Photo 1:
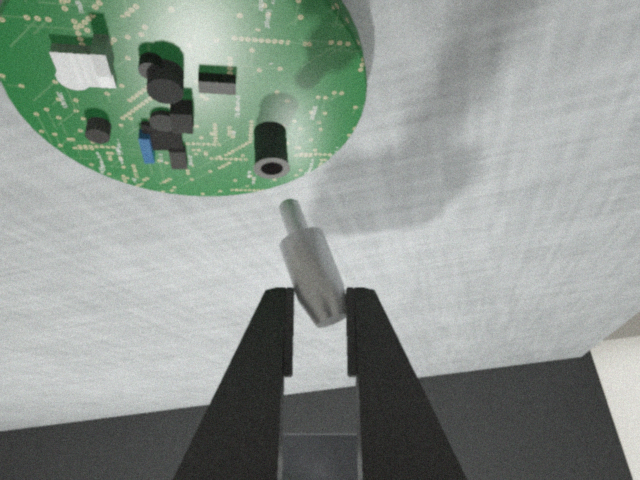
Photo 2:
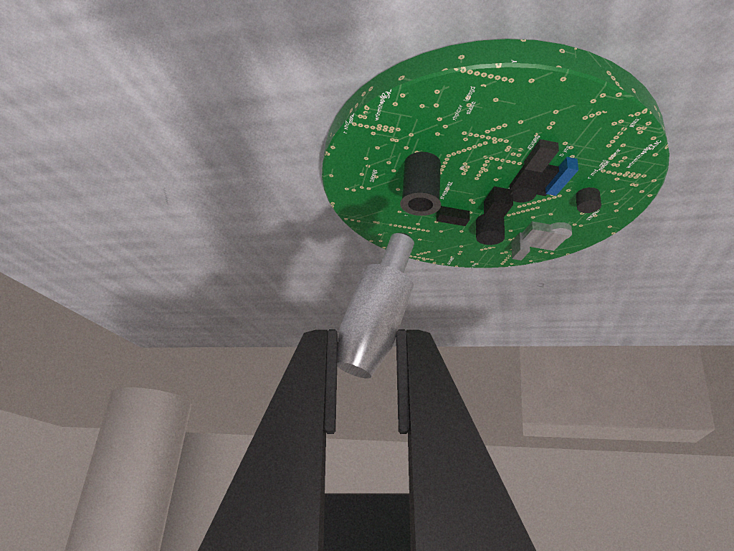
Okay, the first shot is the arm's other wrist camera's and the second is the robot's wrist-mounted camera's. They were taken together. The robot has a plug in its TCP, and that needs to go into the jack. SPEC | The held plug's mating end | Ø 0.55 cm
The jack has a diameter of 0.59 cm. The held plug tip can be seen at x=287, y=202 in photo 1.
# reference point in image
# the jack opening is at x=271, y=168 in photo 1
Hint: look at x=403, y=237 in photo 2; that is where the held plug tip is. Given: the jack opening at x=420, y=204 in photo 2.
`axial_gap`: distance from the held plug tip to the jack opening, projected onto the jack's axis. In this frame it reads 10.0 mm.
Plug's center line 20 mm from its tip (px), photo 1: x=313, y=271
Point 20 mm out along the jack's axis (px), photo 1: x=275, y=236
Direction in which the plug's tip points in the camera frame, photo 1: [-0.33, -0.85, 0.40]
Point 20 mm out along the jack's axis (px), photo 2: x=416, y=280
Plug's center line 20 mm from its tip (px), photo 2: x=374, y=314
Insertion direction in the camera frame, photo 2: [0.09, -0.90, 0.44]
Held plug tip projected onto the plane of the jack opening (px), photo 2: x=406, y=200
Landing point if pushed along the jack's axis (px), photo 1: x=285, y=170
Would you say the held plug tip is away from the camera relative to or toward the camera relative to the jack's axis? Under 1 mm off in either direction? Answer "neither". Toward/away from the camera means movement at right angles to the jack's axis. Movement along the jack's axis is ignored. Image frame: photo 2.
Toward
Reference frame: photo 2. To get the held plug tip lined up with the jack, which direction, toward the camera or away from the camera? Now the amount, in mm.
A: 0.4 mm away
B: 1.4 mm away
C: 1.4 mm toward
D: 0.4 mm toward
B
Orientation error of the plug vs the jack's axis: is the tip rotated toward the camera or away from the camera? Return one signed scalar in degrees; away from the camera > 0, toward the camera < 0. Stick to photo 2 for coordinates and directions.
1
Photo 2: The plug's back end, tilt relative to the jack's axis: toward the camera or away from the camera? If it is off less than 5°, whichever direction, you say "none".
none
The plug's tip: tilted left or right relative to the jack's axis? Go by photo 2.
Right
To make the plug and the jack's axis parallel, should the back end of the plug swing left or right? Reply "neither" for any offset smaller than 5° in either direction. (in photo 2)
Right
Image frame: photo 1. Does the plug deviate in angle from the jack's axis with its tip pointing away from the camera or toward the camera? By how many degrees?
0°
